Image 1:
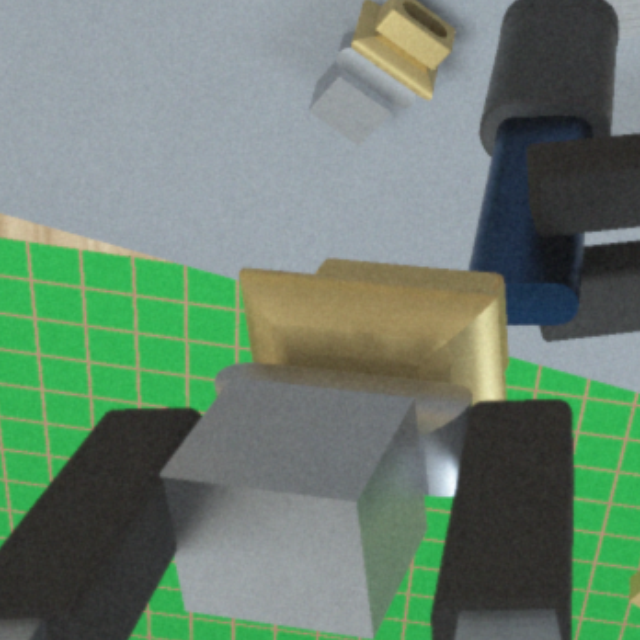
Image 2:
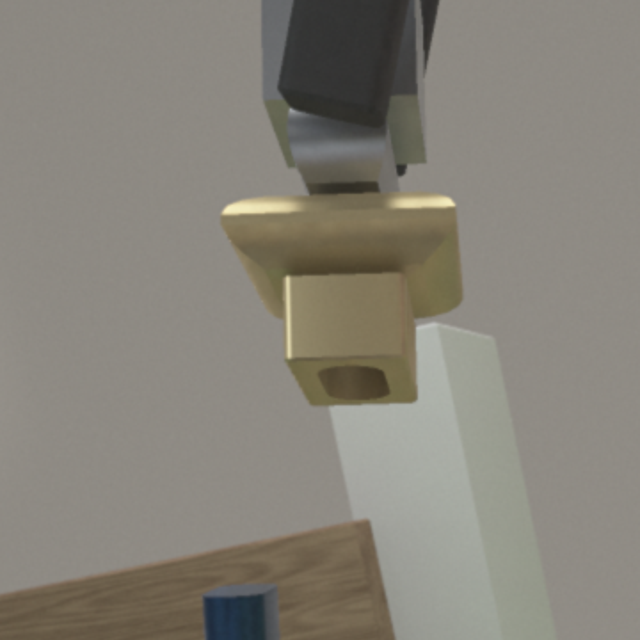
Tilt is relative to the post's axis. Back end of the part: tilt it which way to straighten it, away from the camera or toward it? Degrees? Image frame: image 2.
Toward the camera, 11°
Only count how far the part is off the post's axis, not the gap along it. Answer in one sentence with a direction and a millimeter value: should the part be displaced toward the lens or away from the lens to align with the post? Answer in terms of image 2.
It should be displaced 8.2 mm toward the lens.
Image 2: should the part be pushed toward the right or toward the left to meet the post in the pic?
toward the left
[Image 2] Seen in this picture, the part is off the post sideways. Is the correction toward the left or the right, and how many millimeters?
Toward the left, 13.0 mm
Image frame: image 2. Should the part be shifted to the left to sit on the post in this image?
Yes
